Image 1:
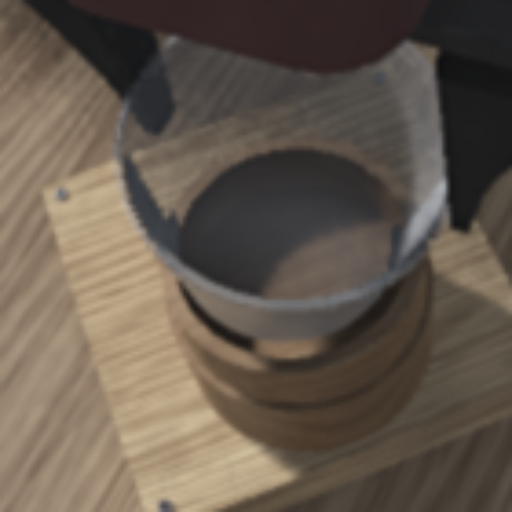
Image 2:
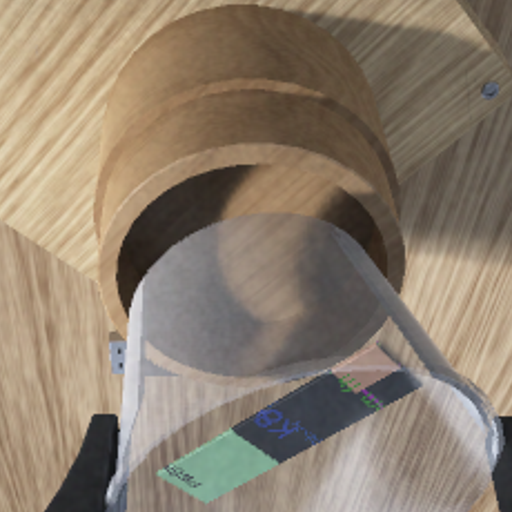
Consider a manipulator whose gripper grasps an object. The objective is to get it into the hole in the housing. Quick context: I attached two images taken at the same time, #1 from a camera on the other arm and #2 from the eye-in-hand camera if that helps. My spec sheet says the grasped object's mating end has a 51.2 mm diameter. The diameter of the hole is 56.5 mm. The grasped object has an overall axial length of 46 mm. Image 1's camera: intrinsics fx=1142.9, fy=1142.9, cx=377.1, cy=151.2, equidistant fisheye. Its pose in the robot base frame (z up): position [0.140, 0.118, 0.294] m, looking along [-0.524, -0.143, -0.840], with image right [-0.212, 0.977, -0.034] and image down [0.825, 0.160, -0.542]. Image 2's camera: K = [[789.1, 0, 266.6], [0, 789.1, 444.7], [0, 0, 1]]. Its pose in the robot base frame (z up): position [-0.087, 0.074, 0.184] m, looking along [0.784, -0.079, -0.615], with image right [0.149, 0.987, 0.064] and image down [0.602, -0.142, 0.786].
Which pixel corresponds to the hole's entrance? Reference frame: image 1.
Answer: (291, 248)

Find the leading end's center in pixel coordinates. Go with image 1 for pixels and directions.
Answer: (284, 236)

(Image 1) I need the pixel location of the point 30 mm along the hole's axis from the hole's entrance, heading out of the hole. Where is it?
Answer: (277, 182)

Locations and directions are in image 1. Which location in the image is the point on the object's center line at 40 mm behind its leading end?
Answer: (288, 156)

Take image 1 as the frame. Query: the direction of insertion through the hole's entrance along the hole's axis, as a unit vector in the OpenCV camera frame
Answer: [0.03, 0.54, 0.84]

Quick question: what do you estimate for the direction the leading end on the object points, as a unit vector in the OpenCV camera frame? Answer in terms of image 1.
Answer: [-0.09, 0.47, 0.88]

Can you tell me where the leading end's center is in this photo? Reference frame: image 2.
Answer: (254, 316)

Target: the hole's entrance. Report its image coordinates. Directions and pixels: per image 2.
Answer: (253, 284)

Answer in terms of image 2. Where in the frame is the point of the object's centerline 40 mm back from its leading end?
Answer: (301, 476)

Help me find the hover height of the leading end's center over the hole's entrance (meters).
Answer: 0.008 m

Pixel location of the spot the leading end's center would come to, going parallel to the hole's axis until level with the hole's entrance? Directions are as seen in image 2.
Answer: (252, 290)

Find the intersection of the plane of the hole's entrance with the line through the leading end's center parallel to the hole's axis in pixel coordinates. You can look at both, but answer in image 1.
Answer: (288, 253)

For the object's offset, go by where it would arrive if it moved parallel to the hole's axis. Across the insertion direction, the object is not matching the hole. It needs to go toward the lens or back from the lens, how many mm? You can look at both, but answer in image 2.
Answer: Toward the lens, 1 mm.

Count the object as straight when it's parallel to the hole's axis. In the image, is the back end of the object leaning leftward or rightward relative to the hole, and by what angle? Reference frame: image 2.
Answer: Rightward, 8°

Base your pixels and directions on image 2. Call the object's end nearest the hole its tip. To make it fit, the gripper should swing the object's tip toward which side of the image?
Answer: Right

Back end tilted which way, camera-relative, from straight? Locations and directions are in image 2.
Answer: Away from the camera.

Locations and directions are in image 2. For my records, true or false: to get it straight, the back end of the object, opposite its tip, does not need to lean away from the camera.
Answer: True

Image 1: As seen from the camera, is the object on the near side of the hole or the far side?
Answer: near
